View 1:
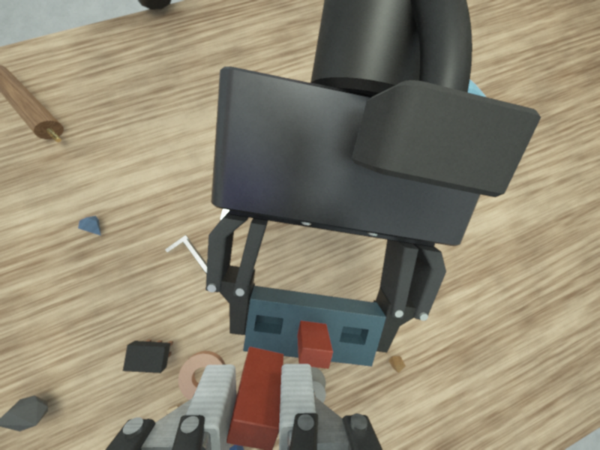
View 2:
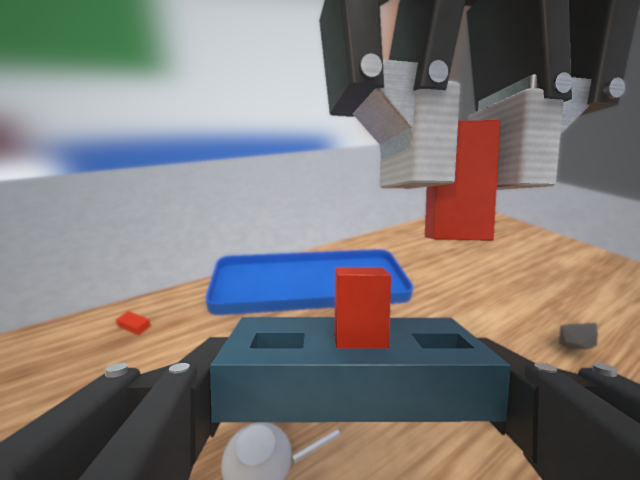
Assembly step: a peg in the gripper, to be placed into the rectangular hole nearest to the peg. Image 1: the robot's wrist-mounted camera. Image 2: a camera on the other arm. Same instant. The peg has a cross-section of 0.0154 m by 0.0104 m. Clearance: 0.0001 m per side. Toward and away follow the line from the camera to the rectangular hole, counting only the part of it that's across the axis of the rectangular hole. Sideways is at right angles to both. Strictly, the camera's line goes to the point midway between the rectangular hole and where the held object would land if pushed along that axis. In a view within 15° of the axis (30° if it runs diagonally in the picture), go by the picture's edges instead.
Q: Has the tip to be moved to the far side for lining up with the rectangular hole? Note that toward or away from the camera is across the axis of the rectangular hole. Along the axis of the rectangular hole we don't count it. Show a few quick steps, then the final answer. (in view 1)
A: View 1: tip at (263, 359), rectangular hole at (268, 324)
View 2: tip at (456, 239), rectangular hole at (441, 340)
Let g be the gap along the axis, d the offset away from view 1's camera, and s the offset to the right in view 1
s ≈ -0.1 mm
In view 1 it looks 14.0 mm out along the axis: 0.58 g + 0.82 d = 14.0
In view 2 it looks 27.6 mm out along the axis: 0.92 g + 0.35 d - 0.17 s = 27.6
Solving: g = 32.1 mm, d = -5.7 mm
Final answer: yes
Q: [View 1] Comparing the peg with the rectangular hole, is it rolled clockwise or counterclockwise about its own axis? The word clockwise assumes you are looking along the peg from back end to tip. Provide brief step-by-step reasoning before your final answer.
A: Across its tip, its midline runs from (246, 355) to (280, 362)
Matched to the rectangular hole, that would run from (246, 357) to (281, 361)
So it's rolled about 7° clockwise
Final answer: clockwise
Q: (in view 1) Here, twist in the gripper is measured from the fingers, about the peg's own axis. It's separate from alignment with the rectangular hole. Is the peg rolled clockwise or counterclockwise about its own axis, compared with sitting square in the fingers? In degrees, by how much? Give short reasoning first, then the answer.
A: Across its tip, its midline runs from (246, 355) to (280, 362)
Square in the fingers, that would run from (246, 359) to (281, 359)
So it's rolled about 15° clockwise
Final answer: clockwise, 15°
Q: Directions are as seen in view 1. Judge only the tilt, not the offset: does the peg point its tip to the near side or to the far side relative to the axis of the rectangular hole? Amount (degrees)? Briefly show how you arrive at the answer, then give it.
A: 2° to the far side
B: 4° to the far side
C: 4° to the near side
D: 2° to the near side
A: If it were straight, the peg would be seen about 42° from end-on
It's seen about 44° from end-on
Its back end leans 44 - 42 = 2° to the far side, so its tip points to the near side
Final answer: D
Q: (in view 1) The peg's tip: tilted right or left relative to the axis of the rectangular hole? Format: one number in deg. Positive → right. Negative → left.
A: 0
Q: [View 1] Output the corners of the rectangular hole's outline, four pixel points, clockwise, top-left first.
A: (256, 314), (283, 318), (280, 334), (253, 331)
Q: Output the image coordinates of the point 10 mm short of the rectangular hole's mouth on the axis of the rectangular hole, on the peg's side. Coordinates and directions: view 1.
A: (267, 336)
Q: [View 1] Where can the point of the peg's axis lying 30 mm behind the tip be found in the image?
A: (253, 433)
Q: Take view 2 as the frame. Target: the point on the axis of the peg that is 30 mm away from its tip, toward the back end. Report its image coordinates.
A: (461, 129)
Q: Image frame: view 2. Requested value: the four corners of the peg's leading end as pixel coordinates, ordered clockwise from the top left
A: (423, 237), (477, 238), (494, 241), (433, 239)
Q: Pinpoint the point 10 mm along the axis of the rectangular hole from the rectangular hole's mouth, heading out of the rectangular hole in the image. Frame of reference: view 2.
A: (443, 309)
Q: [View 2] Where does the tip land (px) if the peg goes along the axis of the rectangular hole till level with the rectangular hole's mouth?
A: (450, 348)
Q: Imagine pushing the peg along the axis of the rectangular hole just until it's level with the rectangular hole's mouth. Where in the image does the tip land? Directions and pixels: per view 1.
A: (269, 316)
